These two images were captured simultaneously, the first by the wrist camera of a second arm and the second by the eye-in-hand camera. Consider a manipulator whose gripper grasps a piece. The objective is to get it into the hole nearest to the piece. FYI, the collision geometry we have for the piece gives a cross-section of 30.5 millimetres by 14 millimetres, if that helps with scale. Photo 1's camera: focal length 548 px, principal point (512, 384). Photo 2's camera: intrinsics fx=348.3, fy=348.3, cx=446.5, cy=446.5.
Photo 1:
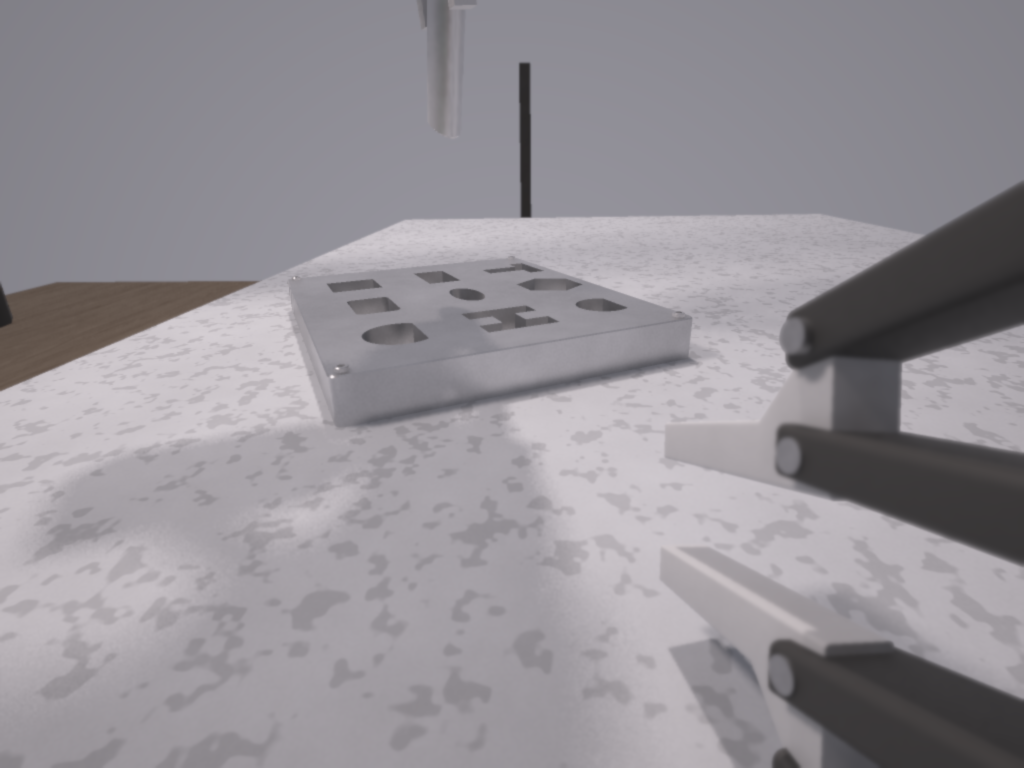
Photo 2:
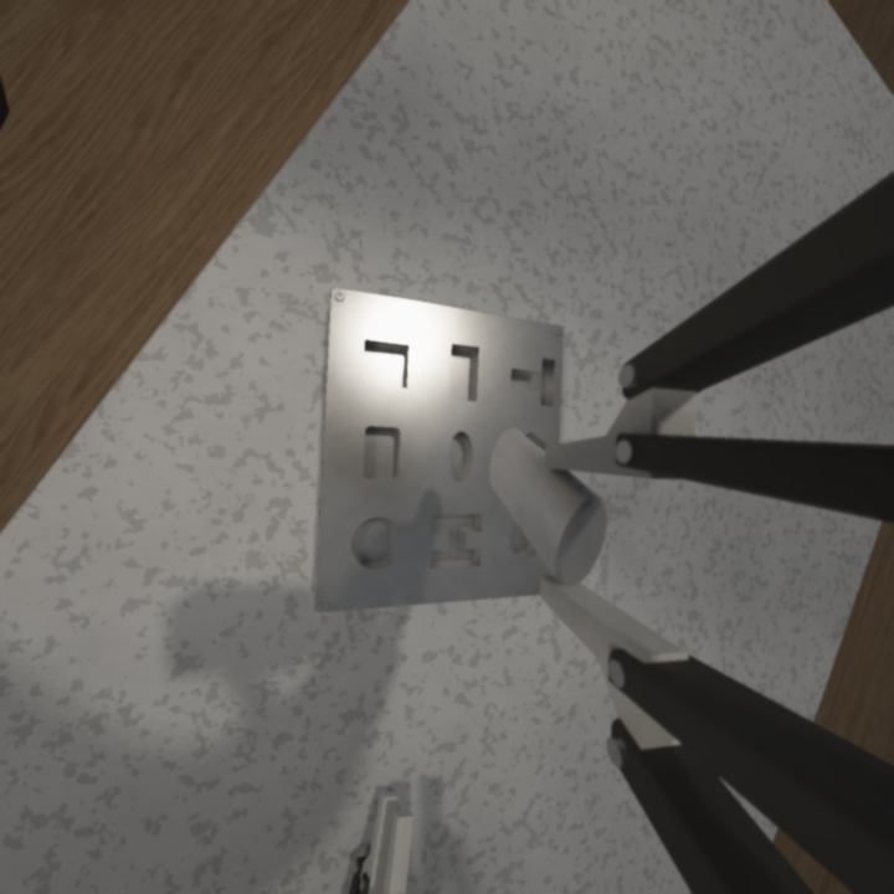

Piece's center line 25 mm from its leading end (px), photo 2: (529, 486)
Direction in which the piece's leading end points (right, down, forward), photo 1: [-0.10, 0.73, 0.68]
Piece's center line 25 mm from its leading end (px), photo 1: (444, 71)

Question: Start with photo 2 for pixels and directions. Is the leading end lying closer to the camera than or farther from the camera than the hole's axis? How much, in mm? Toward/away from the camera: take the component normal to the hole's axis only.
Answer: 7.8 mm closer
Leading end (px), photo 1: (443, 128)
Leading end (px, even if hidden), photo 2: (505, 460)
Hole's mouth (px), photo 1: (466, 294)
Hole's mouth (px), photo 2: (460, 456)

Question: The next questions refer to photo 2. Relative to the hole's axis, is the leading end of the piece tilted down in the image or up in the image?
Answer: Up
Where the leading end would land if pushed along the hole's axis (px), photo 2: (449, 456)
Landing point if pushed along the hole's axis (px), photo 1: (454, 295)

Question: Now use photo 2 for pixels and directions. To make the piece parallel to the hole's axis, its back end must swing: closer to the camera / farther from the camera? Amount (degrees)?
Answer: 2° farther

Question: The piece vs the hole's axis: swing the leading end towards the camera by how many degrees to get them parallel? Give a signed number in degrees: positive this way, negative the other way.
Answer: 2
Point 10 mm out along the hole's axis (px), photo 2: (465, 456)
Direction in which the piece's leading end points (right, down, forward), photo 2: [-0.20, -0.36, 0.91]
